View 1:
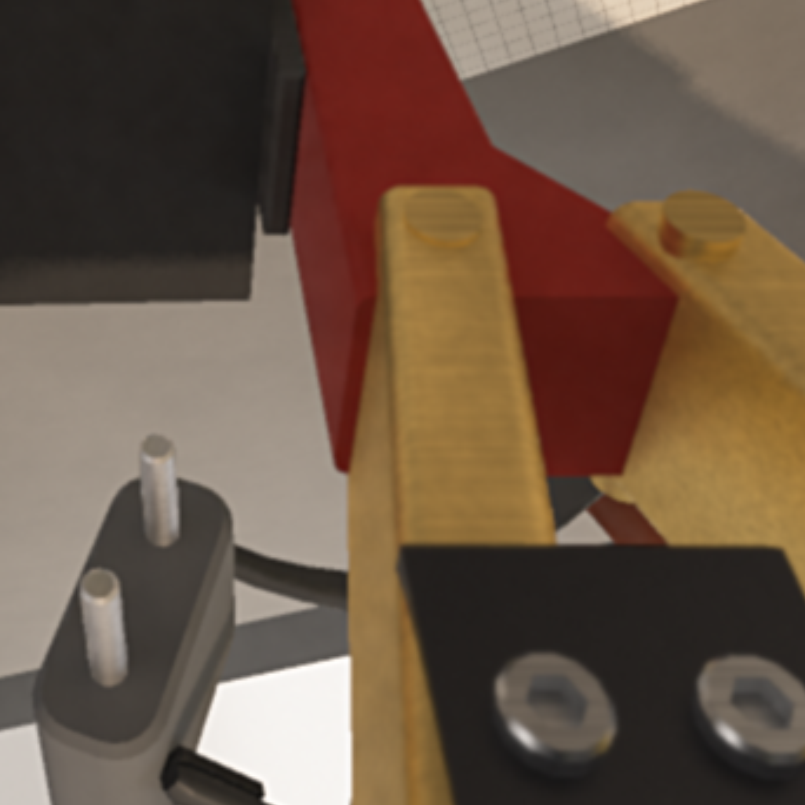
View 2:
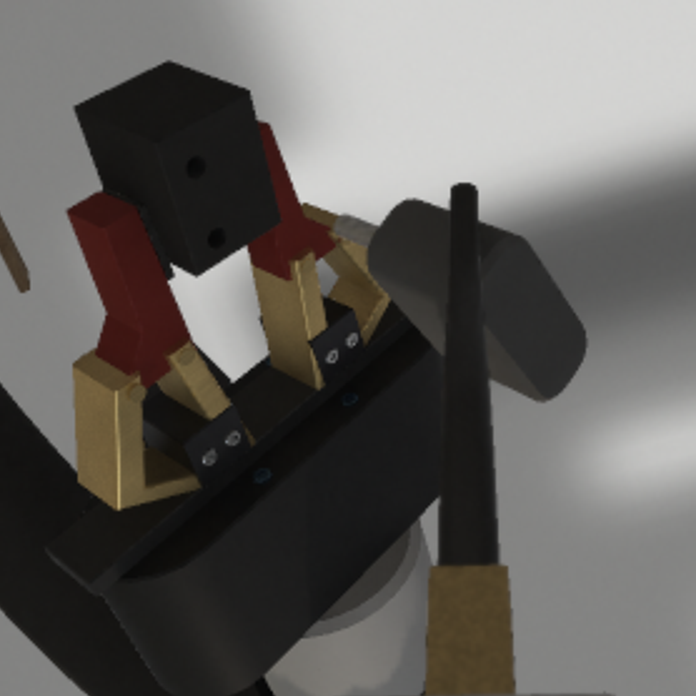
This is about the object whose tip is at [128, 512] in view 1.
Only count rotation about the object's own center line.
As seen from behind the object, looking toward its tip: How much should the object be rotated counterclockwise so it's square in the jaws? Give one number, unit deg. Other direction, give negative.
-29

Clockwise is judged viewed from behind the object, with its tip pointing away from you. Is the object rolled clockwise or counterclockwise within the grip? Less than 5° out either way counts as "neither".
Counterclockwise
